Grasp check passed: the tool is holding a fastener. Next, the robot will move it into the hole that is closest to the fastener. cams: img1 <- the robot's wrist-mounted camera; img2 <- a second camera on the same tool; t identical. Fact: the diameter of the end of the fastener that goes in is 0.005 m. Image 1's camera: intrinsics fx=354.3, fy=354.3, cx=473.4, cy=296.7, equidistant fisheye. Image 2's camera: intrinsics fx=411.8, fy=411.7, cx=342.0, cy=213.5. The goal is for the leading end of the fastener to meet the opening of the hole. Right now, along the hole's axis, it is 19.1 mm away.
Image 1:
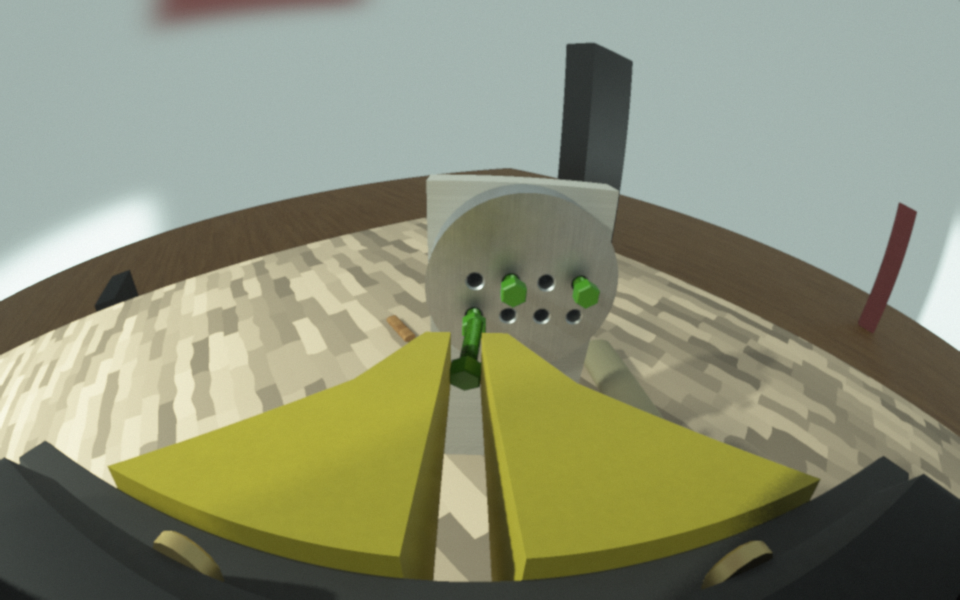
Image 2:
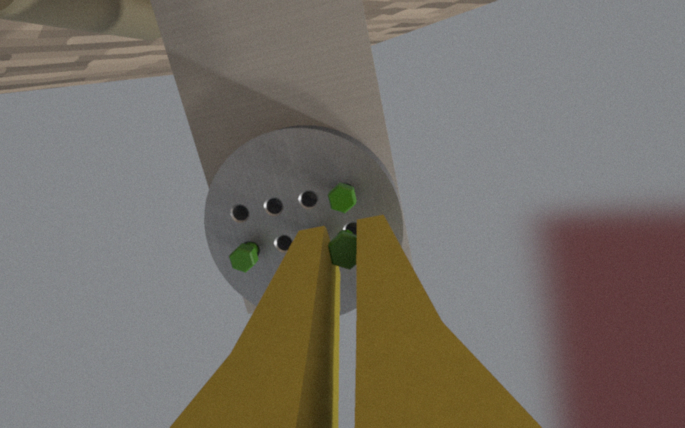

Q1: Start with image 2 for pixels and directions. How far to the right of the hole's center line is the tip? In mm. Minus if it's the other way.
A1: -1.9

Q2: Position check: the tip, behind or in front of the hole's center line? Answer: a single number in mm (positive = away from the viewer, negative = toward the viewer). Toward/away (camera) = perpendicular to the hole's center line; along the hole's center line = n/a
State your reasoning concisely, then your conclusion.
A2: Image 2: tip at [345, 237], hole at [353, 230]
Image 1: tip at [475, 322], hole at [474, 281]
Let g be the gap along the axis, d the offset away from image 2's camera, and s the offset to the right in image 2
s ≈ -1.9 mm
In image 2 it looks 2.5 mm out along the axis: 0.32 g + 0.95 d + 0.02 s = 2.5
In image 1 it looks 12.2 mm out along the axis: 0.44 g - 0.79 d - 0.42 s = 12.2
Solving: g = 19.1 mm, d = -3.8 mm
Final answer: -3.8

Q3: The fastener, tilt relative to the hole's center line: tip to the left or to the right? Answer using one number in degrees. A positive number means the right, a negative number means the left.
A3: -3

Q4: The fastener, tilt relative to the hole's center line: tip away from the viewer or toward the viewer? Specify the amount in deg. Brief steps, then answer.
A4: If it were straight, the fastener would be seen about 20° from end-on
It's seen about 9° from end-on
Its back end leans 20 - 9 = 11° toward the viewer, so its tip points away from the viewer
Final answer: 11° away

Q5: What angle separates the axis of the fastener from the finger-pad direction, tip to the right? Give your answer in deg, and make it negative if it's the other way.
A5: -8
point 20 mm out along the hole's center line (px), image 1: [475, 312]
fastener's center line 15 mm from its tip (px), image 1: [468, 360]
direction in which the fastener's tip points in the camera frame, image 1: [0.13, -0.61, 0.78]
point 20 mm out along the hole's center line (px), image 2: [348, 252]
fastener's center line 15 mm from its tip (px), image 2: [345, 246]
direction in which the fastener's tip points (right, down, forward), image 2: [0.00, -0.09, 1.00]
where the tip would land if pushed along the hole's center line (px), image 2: [350, 219]
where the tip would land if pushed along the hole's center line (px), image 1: [474, 292]

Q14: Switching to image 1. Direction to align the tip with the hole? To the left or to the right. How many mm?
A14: 0.1 mm right
